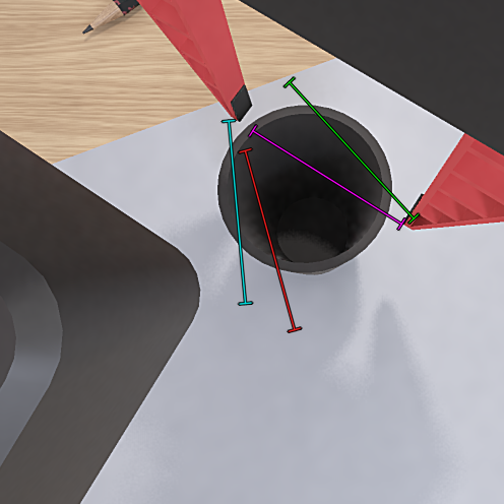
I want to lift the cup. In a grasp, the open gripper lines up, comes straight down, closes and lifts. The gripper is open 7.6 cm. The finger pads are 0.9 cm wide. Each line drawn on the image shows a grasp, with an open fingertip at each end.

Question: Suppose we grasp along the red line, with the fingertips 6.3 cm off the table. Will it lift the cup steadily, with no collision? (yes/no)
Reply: no
